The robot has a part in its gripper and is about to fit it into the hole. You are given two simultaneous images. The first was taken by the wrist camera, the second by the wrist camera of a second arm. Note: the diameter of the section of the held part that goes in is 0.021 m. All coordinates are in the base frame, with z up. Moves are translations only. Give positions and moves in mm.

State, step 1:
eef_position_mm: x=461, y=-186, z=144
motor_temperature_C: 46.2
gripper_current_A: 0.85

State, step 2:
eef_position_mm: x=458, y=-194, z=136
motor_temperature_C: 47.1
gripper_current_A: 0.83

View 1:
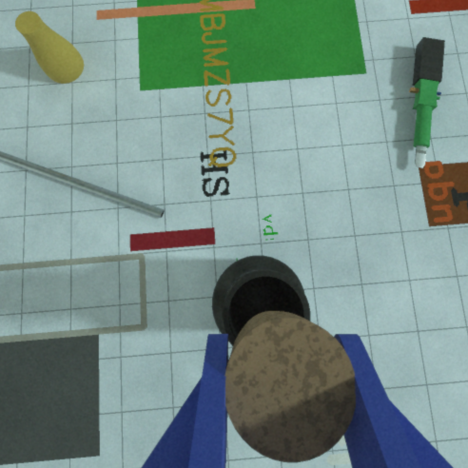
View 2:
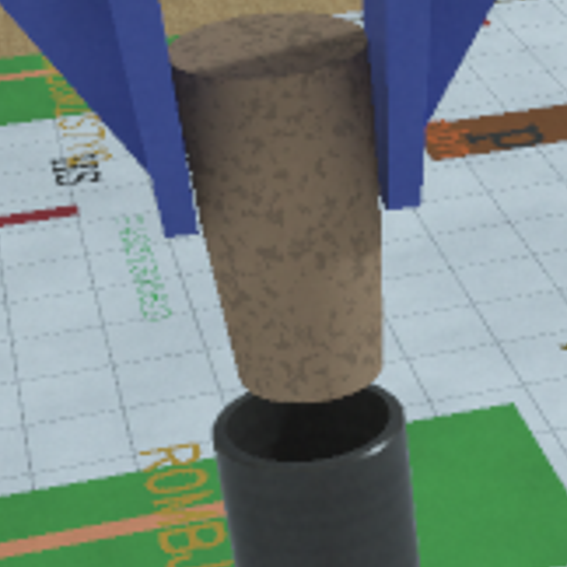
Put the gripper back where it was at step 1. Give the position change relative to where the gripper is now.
x=3, y=8, z=8
